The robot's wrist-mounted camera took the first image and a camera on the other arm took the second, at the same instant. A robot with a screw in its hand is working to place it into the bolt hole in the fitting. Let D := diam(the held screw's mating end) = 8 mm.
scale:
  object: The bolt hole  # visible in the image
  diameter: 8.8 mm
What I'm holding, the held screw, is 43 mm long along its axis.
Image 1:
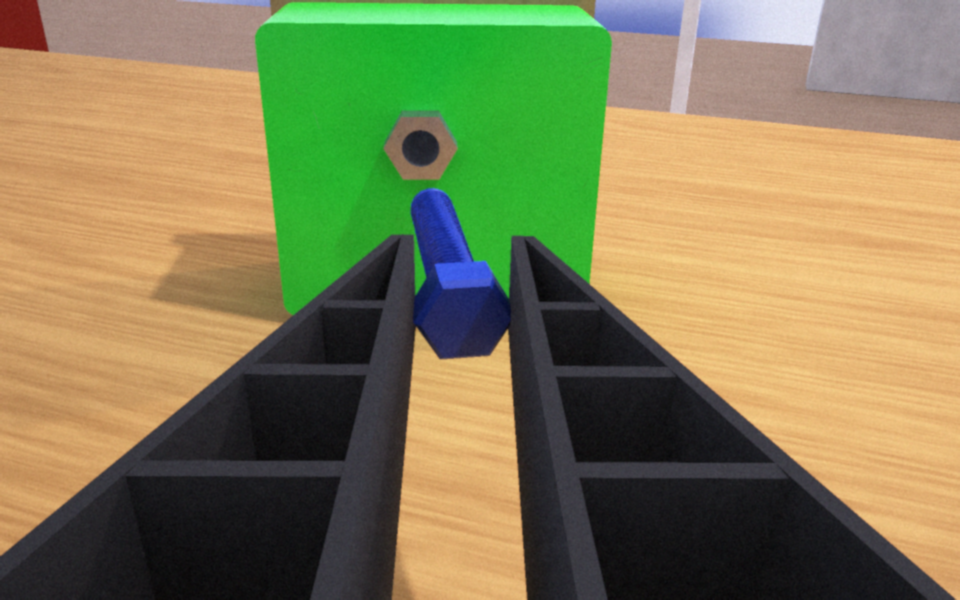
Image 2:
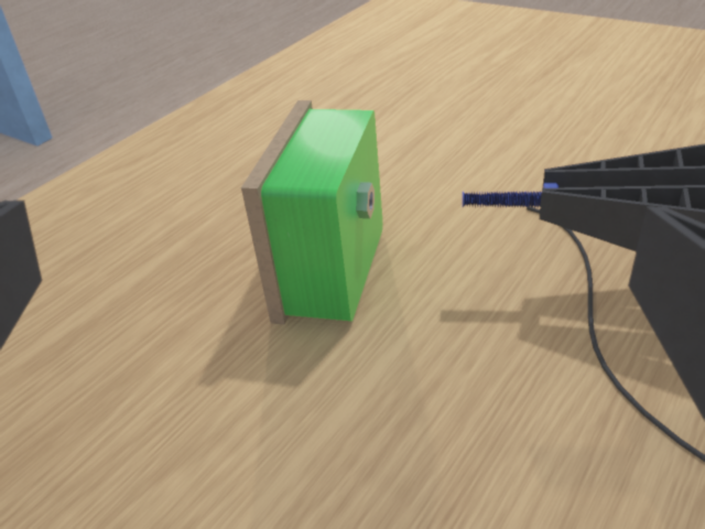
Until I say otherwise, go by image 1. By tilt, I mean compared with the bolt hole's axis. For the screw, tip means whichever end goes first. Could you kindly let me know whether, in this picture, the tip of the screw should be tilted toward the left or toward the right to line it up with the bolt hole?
The tip should be tilted toward the right.
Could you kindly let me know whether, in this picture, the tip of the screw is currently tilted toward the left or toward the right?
The tip is tilted toward the left.
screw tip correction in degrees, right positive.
6
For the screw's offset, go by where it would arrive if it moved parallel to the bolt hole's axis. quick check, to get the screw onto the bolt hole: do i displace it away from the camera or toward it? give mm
away from the camera, 1.9 mm
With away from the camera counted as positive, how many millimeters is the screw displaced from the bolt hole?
-1.9 mm
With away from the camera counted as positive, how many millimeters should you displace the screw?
1.9 mm
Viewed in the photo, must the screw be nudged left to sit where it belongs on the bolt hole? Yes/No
Yes
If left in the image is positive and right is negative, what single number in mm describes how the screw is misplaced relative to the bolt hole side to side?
-2.3 mm
